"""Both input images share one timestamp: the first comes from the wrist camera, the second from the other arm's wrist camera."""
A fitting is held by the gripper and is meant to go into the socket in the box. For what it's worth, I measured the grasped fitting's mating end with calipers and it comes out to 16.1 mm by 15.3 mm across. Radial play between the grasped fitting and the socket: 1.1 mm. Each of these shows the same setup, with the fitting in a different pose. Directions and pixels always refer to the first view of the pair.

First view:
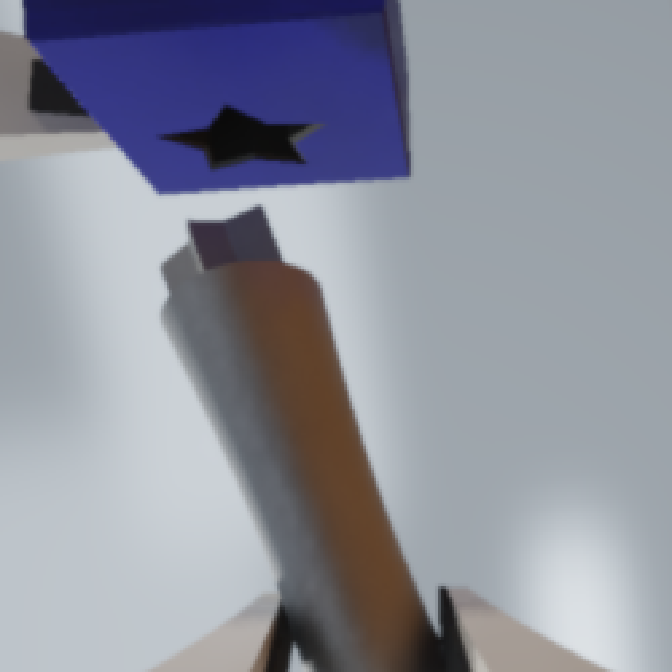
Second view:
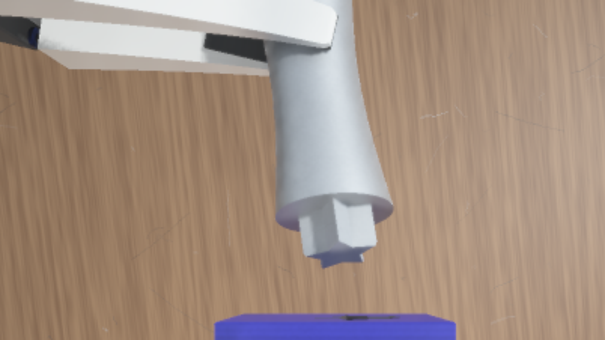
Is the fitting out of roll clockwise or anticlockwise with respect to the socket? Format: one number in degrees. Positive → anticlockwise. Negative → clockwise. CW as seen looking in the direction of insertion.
15.7
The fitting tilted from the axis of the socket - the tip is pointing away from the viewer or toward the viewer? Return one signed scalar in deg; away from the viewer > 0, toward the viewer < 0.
12.0
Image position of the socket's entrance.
(245, 141)

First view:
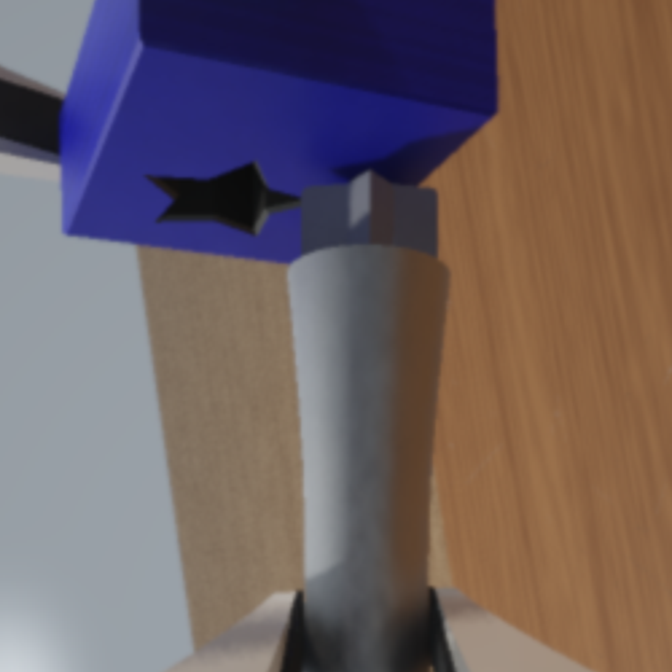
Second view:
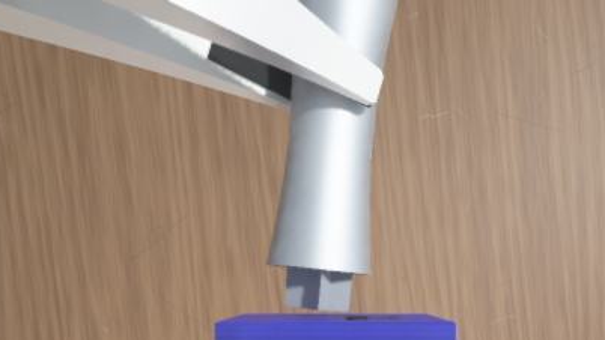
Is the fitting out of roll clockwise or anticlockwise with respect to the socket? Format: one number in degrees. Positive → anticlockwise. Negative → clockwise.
23.6
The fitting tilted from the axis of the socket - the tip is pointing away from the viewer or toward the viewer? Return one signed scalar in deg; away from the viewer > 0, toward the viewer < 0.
-5.2
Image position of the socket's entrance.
(226, 201)

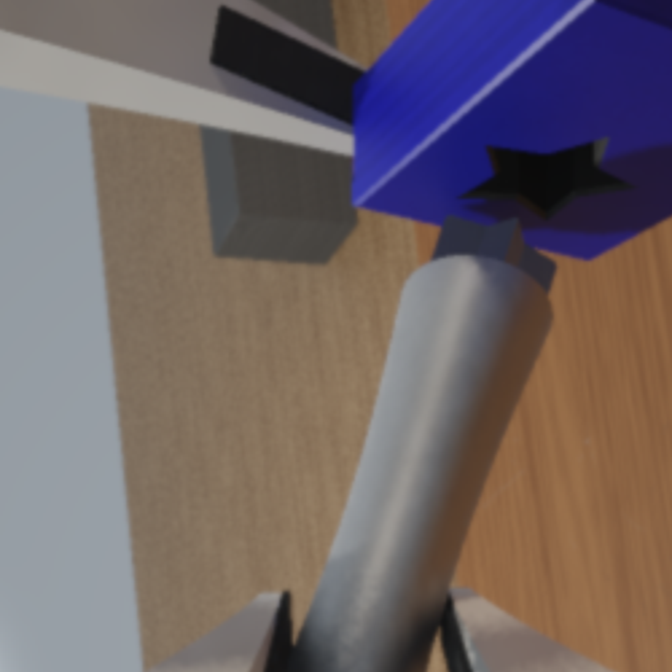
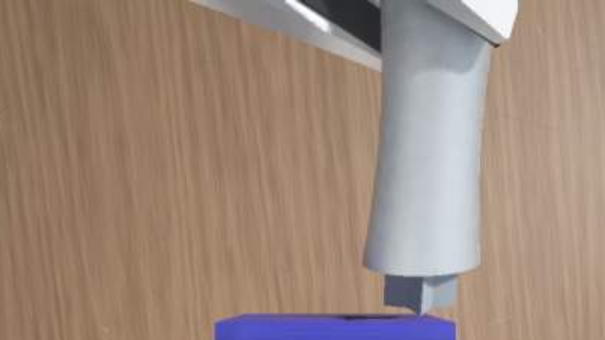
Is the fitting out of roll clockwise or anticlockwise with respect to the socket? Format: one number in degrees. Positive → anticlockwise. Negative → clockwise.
15.2
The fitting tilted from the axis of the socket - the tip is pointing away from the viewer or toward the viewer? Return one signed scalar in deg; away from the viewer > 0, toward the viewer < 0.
11.0
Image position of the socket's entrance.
(546, 179)

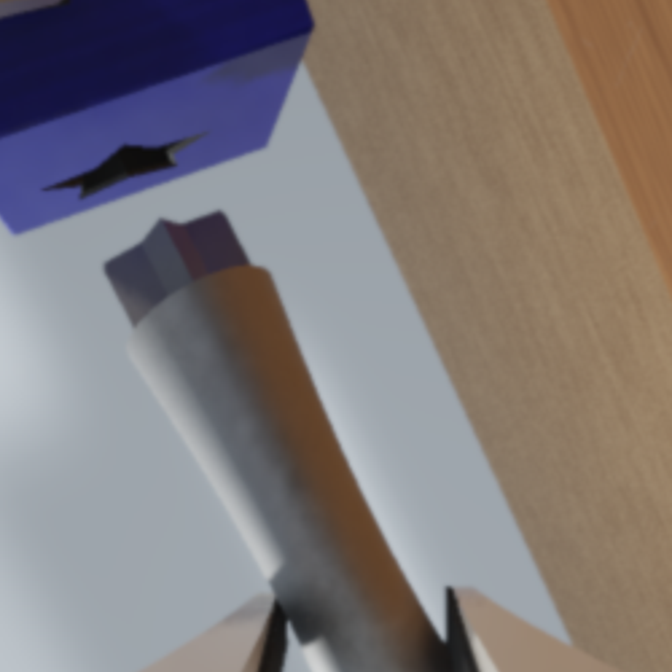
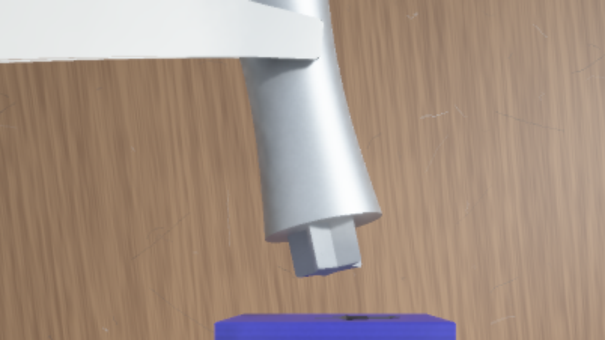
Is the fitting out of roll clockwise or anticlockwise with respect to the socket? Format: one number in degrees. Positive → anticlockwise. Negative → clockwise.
-2.7
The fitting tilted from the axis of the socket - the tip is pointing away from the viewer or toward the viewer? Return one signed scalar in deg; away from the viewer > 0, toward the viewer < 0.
11.5
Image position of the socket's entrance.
(126, 167)

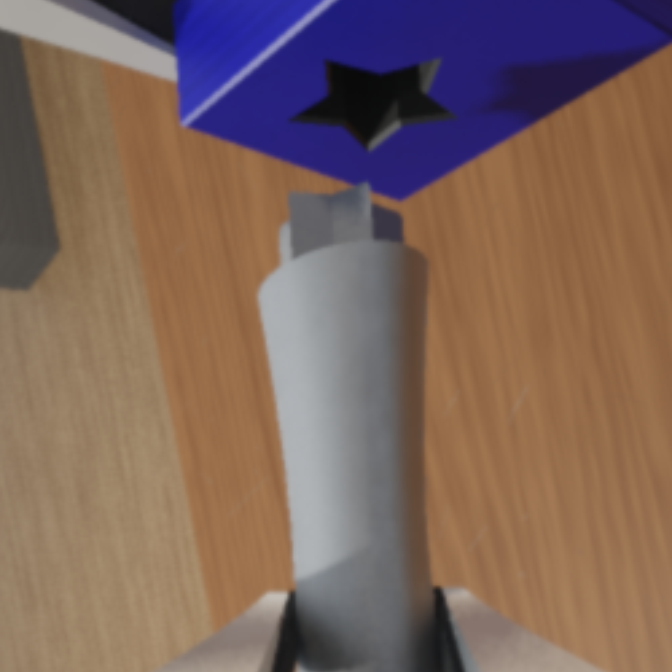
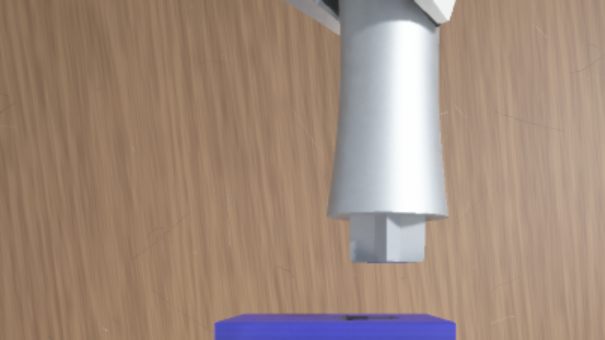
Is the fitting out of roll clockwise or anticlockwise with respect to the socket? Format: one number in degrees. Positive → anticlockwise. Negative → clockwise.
12.2
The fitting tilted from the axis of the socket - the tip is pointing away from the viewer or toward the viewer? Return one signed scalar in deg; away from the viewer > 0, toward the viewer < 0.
0.0
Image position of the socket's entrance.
(375, 104)
